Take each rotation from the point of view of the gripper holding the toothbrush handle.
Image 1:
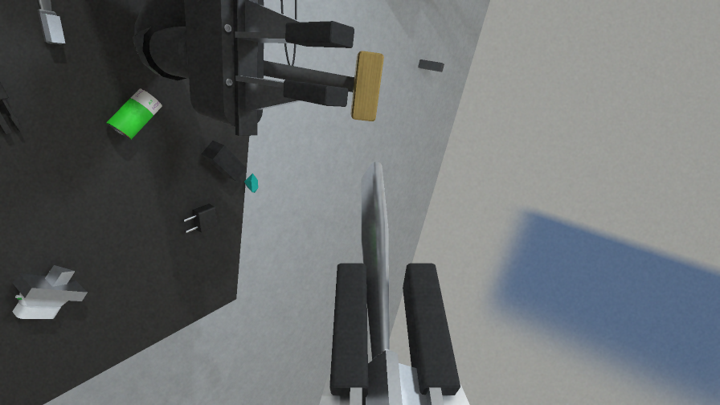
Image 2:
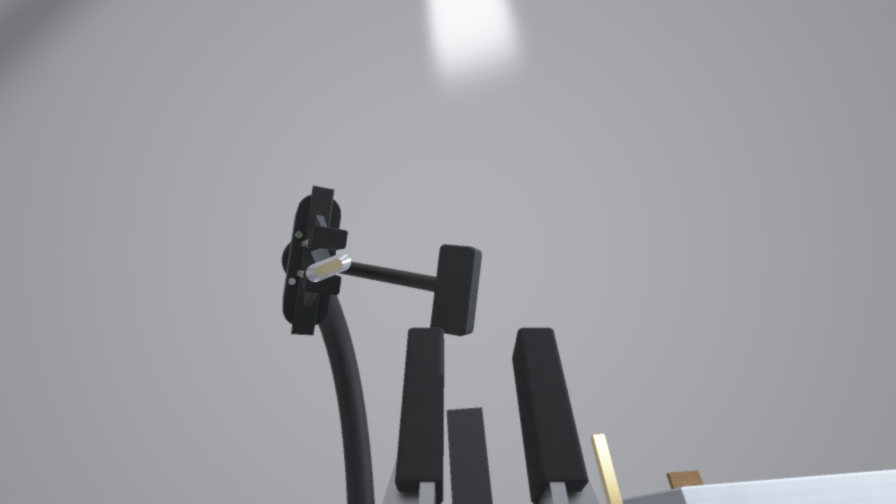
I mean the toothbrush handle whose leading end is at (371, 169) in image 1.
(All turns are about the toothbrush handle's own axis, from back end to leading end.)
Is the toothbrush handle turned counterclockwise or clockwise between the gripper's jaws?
Clockwise

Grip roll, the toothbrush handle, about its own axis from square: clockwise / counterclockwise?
Clockwise

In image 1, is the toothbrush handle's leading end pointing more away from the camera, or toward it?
Away

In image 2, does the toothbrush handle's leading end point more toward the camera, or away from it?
Toward
